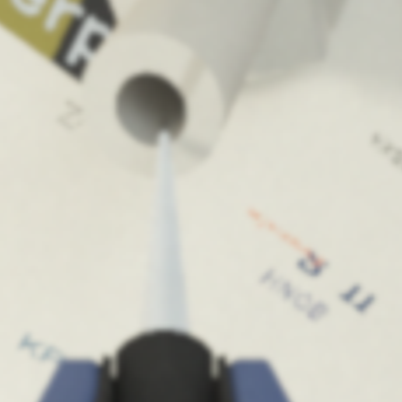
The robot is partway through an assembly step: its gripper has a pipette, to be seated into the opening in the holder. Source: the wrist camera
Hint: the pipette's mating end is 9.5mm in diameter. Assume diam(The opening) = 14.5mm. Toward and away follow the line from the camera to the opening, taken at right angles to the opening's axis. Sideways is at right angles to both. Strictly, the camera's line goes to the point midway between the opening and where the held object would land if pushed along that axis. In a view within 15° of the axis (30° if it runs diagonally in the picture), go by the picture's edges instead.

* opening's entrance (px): [150, 110]
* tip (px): [164, 135]
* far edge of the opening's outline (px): [134, 140]
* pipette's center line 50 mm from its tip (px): [164, 340]
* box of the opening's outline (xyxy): [114, 72, 187, 146]
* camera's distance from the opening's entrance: 16.1 cm
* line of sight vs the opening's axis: 28.8°
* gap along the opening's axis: 0.4 mm
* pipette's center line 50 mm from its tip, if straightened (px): [83, 286]
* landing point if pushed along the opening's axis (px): [164, 134]
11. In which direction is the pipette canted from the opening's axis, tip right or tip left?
left
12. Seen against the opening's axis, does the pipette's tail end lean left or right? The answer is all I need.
right
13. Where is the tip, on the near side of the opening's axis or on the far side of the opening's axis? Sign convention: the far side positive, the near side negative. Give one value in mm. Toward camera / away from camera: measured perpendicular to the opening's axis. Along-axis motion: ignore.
+2.6
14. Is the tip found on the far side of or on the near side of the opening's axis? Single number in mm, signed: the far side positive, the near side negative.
+2.6
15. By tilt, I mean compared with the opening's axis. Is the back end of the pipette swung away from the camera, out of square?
Yes
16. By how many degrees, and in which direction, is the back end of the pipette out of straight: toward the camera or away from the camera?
3.9°, away from the camera
